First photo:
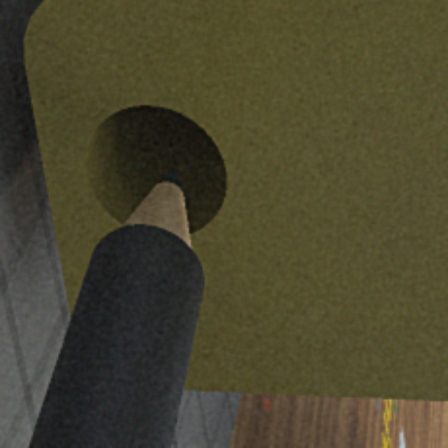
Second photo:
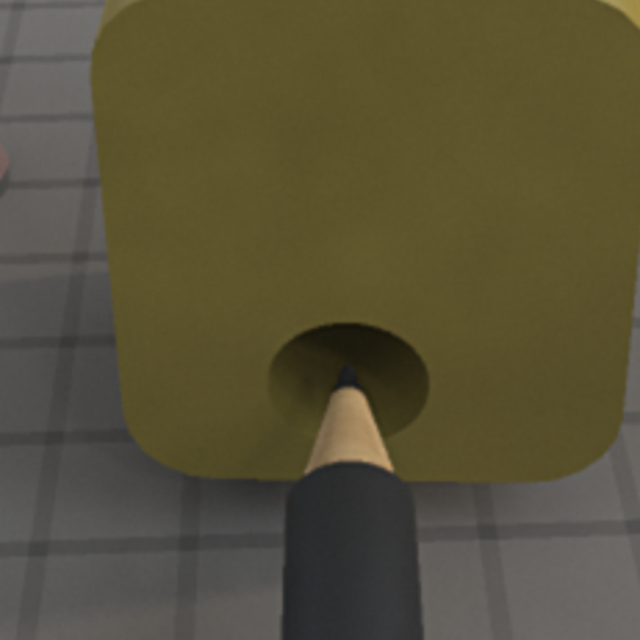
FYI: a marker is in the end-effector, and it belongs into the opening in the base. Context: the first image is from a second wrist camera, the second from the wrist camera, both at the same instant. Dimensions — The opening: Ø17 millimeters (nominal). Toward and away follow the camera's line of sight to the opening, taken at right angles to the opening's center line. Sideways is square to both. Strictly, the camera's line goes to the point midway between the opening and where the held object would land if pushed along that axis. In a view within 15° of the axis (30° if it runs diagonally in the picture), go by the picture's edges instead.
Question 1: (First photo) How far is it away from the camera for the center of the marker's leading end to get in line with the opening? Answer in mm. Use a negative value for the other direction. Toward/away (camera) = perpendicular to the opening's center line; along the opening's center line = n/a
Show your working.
The first photo: leading end at (173,172), opening at (155,172)
The second photo: leading end at (347,369), opening at (348,384)
Let g be the gap along the axis, d the offset away from the first photo's camera, and s the offset to the right in the first photo
s ≈ 1.9 mm
In the first photo it looks -0.9 mm out along the axis: 0.53 g + 0.85 d - 0.01 s = -0.9
In the second photo it looks -0.1 mm across the axis (right is positive): 0.88 d + 0.48 s = -0.1
Solving: g = 0.2 mm, d = -1.2 mm
Answer: 1.2

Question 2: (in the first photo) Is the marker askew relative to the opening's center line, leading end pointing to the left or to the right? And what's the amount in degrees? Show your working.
Leading end at (173,172)
30 mm back along its center line: (131,333)
If it were straight, that would be at (106,323)
The difference has a component of 26.9 px to the right
At about 10.4 px/mm, that's 26.9 / 10.4 = 2.6 mm
Its tail end leans asin(2.6 / 30) = 5° that way, so its leading end points to the left
Answer: left, 5 deg

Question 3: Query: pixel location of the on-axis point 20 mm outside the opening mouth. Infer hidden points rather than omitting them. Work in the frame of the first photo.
(111,266)

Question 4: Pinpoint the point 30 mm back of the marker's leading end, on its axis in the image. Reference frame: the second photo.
(351,589)

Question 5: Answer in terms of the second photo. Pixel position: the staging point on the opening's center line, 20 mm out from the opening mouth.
(343,536)

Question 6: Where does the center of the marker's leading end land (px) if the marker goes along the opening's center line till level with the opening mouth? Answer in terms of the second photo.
(347,368)

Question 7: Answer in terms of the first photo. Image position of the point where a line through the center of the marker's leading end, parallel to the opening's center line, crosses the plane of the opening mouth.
(174,171)
